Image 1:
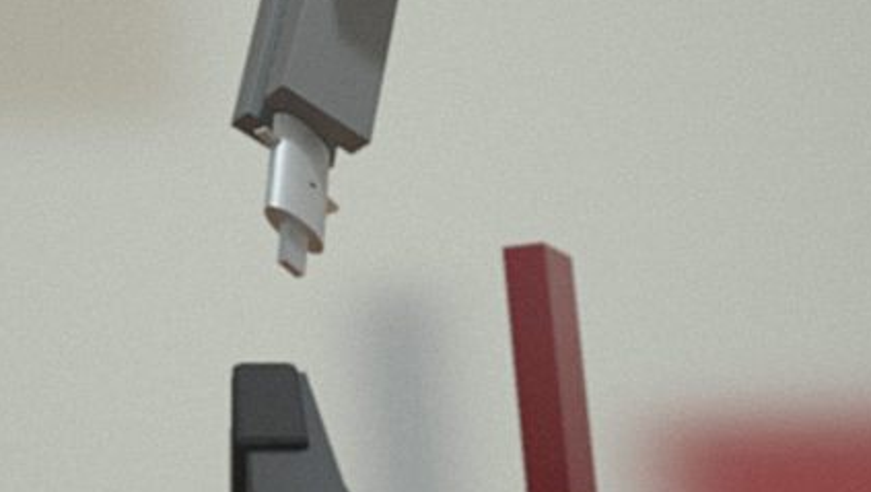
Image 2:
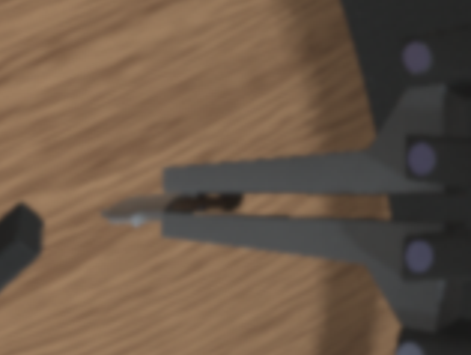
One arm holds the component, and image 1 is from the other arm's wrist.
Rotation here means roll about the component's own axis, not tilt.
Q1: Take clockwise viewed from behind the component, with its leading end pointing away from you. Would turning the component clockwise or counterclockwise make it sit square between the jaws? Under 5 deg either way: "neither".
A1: clockwise

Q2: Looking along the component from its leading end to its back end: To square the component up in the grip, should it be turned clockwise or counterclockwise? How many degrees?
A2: 18 deg counterclockwise

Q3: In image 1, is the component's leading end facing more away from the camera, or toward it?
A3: toward

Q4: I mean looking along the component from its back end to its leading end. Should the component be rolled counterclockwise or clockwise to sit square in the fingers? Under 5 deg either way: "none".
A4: clockwise
